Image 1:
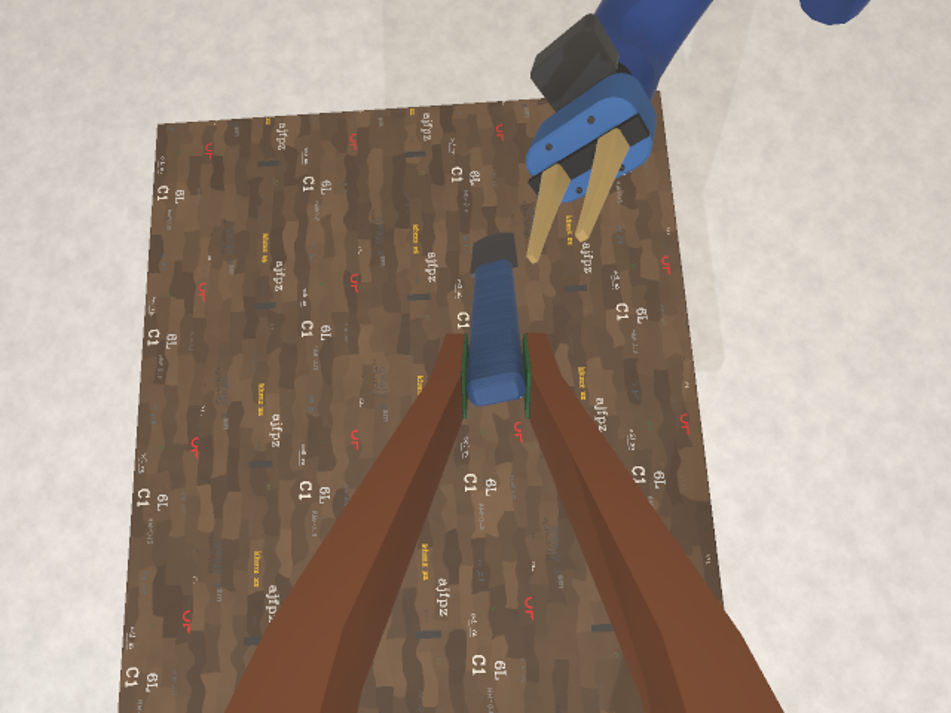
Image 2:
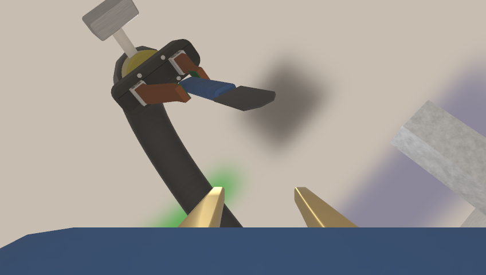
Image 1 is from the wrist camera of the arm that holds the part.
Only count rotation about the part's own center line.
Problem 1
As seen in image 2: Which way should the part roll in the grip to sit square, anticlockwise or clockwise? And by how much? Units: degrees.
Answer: anticlockwise, 14°
